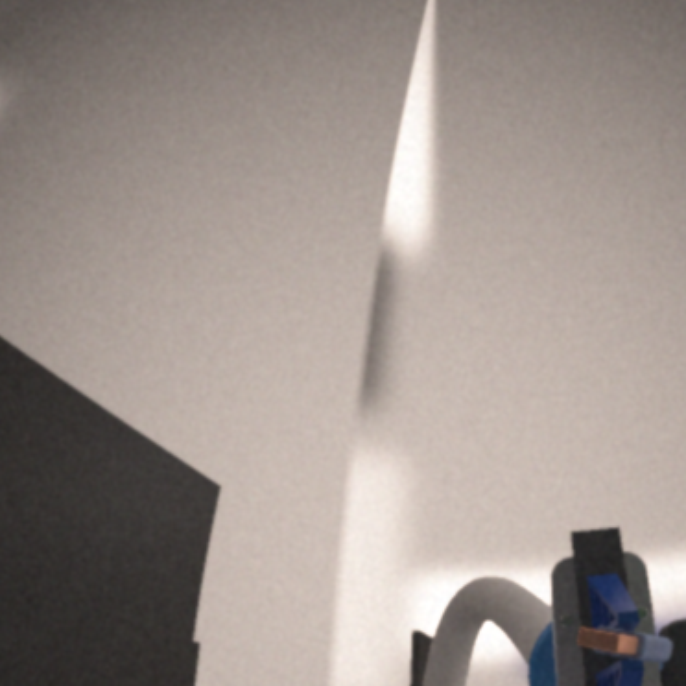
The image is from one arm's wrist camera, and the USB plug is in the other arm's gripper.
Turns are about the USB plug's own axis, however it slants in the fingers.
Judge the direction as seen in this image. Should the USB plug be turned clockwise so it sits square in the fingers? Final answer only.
no
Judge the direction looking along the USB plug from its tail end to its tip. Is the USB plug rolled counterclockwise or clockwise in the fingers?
counterclockwise
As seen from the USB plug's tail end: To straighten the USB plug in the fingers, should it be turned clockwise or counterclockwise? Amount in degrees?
clockwise, 18 deg
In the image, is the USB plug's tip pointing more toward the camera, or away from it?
toward
